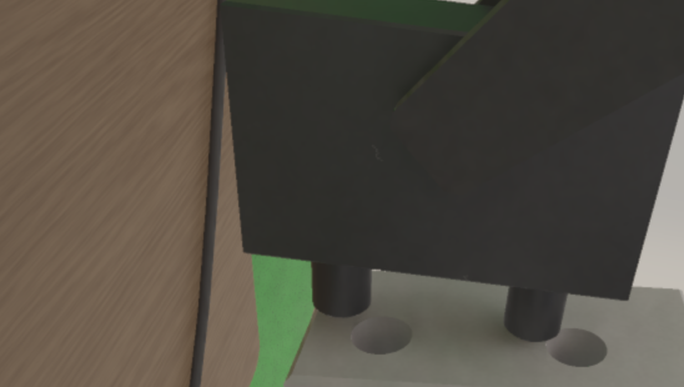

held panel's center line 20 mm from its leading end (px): (448, 191)
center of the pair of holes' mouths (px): (478, 340)
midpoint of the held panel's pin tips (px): (436, 315)
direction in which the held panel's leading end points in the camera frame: [-0.11, 0.83, 0.54]
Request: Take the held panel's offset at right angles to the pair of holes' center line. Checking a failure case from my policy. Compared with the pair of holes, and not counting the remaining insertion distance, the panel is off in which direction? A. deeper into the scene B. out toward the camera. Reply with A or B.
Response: A
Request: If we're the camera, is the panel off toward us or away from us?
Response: away from us
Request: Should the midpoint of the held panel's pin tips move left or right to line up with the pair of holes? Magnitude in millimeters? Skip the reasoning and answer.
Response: 6.3 mm right
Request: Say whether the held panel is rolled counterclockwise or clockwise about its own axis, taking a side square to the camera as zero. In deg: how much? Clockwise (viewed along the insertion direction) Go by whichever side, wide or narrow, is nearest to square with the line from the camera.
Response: 3° clockwise
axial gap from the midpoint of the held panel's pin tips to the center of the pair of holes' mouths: 1.4 mm
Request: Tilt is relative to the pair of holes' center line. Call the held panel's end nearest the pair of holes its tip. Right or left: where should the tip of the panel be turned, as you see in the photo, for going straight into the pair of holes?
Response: right
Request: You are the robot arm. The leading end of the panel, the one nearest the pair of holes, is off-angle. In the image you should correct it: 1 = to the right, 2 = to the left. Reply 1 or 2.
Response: 1
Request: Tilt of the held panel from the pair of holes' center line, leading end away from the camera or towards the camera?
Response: towards
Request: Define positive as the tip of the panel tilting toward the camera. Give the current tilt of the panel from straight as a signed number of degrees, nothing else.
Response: 2
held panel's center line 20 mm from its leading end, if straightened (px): (437, 193)
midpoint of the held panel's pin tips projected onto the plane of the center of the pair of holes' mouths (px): (436, 322)
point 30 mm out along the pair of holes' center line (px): (488, 144)
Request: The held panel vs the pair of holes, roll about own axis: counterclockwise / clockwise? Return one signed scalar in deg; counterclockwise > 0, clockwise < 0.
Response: -1
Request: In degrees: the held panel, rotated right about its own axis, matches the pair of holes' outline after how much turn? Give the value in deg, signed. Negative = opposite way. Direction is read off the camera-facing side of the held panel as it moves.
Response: 1
